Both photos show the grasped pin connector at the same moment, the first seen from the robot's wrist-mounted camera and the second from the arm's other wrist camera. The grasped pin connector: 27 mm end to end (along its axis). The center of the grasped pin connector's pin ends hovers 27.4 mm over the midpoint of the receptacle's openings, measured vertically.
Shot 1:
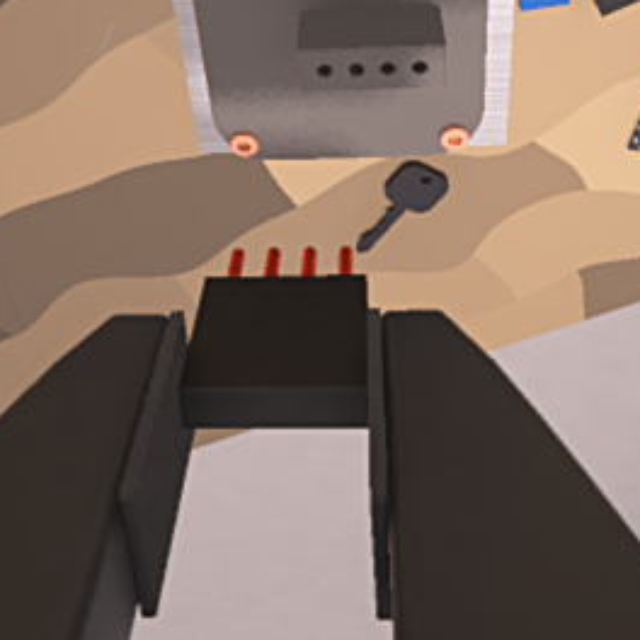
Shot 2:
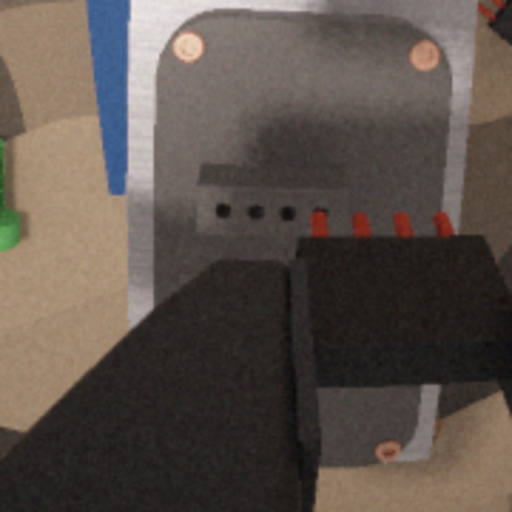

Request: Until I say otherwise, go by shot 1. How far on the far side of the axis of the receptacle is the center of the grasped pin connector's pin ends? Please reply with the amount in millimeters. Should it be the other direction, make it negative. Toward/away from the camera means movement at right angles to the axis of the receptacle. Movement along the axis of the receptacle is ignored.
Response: 11.4
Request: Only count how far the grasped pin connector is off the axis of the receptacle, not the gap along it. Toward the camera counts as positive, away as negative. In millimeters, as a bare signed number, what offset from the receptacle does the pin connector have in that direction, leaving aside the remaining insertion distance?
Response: -11.4
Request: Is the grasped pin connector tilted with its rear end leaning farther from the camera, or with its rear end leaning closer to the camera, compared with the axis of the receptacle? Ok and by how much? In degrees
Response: Closer, 11.0 deg
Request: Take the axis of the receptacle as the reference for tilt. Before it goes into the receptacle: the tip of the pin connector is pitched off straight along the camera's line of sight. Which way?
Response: Away from the lens
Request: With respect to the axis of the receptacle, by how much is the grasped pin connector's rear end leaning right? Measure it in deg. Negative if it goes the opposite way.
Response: -0.9
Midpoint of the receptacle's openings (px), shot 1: [372, 70]
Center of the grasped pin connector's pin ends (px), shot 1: [292, 252]
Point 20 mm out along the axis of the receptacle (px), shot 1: [375, 157]
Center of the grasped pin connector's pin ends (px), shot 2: [380, 218]
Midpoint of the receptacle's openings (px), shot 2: [272, 213]
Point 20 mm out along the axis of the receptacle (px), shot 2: [274, 267]
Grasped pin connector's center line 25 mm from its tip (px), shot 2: [412, 351]
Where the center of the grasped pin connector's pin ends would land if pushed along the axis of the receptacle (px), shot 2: [354, 153]
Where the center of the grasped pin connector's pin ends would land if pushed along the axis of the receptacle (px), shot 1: [300, 123]
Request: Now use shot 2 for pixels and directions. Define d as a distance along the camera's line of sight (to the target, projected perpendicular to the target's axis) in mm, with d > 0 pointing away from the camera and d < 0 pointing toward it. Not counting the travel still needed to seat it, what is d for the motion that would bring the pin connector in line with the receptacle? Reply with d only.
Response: 7.4
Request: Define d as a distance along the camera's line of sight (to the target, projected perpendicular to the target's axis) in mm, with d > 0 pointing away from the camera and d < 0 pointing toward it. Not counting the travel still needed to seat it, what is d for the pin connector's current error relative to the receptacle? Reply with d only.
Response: -7.4
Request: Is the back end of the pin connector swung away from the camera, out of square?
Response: Yes
